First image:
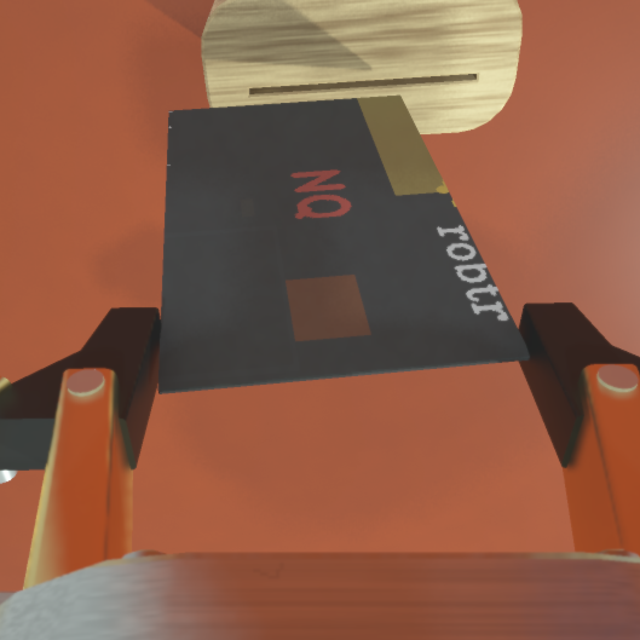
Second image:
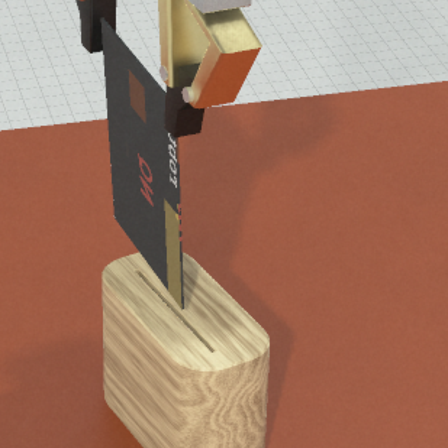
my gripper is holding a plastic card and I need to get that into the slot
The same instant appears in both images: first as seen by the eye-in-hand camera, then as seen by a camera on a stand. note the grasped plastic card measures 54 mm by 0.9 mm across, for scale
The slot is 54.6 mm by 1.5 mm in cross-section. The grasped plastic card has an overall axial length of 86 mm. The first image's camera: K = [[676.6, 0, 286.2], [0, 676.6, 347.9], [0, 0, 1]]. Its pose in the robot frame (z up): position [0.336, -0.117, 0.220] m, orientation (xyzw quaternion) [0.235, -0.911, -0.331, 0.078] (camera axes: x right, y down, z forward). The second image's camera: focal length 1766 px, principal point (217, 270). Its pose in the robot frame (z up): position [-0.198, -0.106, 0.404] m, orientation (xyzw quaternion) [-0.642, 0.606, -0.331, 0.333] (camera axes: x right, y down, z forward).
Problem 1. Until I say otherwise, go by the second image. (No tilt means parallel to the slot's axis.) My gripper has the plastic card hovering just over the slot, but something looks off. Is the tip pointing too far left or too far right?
Too far right.
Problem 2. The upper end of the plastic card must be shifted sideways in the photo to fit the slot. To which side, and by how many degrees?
Right, 2°
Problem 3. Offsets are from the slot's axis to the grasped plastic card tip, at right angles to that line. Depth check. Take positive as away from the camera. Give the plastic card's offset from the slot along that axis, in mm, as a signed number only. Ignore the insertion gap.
+15.9
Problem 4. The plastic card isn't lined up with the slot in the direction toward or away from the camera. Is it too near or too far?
Too far
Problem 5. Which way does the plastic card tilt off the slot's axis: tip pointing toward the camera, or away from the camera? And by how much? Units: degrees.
8° away
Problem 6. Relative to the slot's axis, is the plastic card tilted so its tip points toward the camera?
No
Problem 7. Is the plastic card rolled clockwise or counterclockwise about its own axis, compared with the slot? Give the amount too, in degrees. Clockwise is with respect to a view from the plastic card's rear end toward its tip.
2° clockwise
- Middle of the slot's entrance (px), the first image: (362, 84)
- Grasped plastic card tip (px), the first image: (285, 104)
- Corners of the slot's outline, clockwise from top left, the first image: (252, 88), (473, 74), (473, 80), (252, 94)
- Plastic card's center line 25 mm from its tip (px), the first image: (298, 159)
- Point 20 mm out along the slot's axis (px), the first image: (368, 115)
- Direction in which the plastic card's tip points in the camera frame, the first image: [-0.10, -0.71, 0.70]
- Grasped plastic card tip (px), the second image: (148, 262)
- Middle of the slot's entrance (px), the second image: (174, 309)
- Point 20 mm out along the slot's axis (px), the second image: (174, 260)
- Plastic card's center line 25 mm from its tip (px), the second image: (145, 207)
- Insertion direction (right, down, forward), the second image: [-0.02, 0.83, 0.56]
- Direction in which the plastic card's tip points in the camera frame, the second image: [0.01, 0.74, 0.68]
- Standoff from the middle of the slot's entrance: 8.6 mm
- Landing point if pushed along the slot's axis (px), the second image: (148, 282)
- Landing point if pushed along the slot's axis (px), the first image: (286, 91)
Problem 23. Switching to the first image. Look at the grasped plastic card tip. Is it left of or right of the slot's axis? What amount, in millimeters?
18.3 mm left
